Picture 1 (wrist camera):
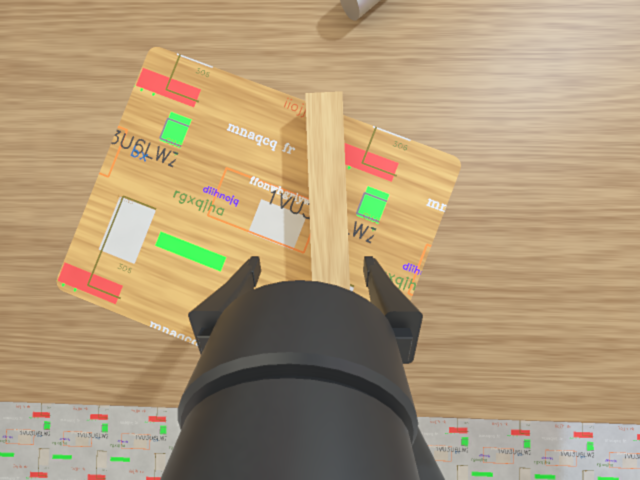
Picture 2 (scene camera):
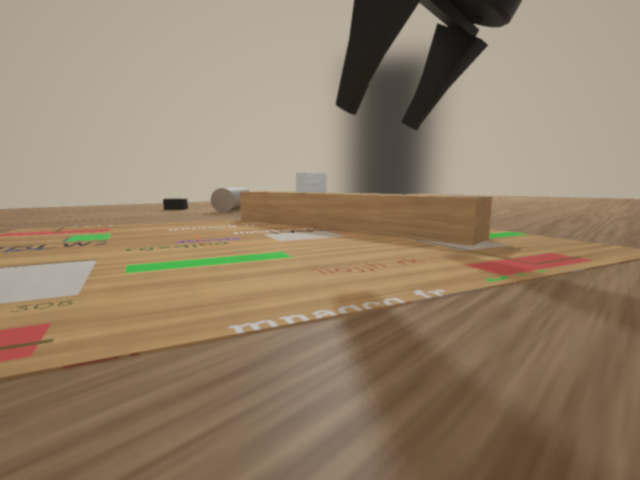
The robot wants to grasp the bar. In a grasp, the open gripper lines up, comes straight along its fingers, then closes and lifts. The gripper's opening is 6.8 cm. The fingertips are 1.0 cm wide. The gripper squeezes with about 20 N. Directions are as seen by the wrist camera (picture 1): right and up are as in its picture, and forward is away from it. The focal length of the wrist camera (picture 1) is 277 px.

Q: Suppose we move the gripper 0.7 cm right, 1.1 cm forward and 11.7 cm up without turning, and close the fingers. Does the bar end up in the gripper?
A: No

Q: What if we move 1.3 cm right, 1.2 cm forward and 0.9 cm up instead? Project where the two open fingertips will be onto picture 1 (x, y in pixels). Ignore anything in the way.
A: (282, 249) and (378, 249)

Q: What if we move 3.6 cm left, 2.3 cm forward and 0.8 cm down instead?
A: (219, 272) and (310, 272)

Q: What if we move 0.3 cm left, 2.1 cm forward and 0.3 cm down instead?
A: (262, 265) and (354, 265)

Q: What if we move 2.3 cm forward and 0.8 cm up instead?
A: (267, 249) and (358, 249)

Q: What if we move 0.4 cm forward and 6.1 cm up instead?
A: (261, 174) and (362, 173)

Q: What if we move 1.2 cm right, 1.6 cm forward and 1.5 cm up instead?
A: (282, 240) and (376, 240)

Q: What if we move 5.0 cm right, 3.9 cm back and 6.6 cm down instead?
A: (340, 396) and (471, 397)

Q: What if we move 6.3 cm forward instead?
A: (275, 257) and (352, 257)
